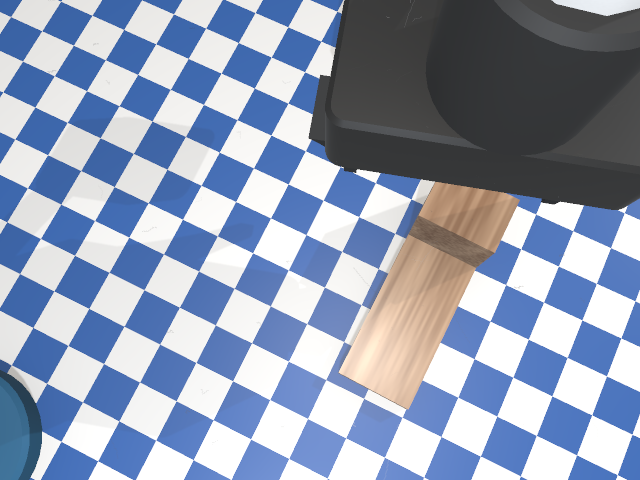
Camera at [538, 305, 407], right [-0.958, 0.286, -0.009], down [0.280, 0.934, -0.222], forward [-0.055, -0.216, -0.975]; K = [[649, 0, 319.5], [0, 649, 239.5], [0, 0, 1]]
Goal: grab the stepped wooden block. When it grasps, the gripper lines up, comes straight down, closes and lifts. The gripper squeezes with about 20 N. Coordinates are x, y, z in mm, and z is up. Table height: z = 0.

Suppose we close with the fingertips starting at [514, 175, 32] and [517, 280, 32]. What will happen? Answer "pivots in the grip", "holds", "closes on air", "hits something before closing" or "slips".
closes on air
